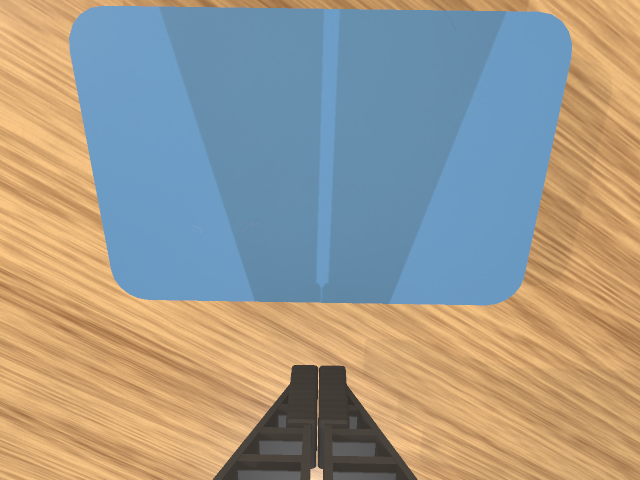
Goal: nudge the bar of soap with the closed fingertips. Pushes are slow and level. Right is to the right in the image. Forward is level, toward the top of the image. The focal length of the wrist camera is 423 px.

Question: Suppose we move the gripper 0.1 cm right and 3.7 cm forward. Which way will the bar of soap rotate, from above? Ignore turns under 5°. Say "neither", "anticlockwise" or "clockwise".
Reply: neither

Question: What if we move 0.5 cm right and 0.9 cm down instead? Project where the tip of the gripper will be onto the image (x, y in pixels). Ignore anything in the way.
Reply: [337, 364]

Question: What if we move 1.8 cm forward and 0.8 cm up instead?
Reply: [317, 343]

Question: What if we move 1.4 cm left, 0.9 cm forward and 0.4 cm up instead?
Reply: [255, 367]

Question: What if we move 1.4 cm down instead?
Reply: [320, 350]

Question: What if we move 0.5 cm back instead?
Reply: [318, 401]
